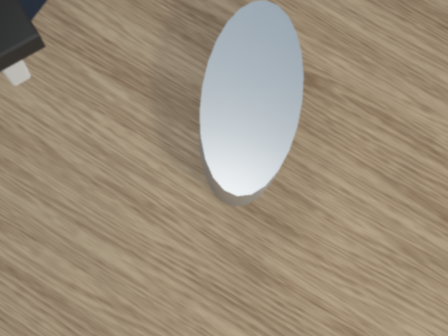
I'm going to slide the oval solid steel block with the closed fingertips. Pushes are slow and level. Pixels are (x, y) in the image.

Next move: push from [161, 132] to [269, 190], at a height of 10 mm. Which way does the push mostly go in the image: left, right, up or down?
right

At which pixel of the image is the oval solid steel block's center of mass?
[249, 103]

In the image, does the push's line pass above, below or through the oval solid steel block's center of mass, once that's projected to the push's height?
Below it

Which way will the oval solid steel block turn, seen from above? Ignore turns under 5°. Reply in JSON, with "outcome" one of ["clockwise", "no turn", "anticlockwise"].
{"outcome": "anticlockwise"}
